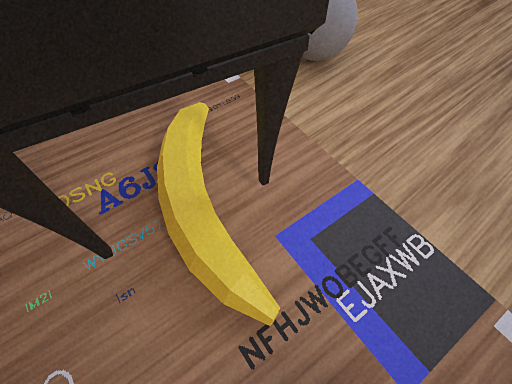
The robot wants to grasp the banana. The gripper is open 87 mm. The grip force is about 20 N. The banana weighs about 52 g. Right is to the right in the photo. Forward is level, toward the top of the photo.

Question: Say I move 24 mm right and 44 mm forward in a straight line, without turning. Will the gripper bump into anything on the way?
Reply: Yes.
